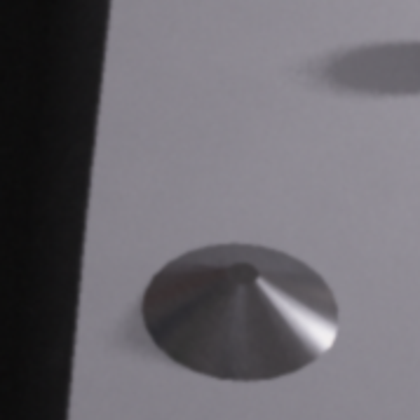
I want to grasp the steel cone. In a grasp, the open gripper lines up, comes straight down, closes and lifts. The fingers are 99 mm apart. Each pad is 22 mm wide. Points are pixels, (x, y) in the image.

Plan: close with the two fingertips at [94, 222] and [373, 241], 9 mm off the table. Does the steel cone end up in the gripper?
No.
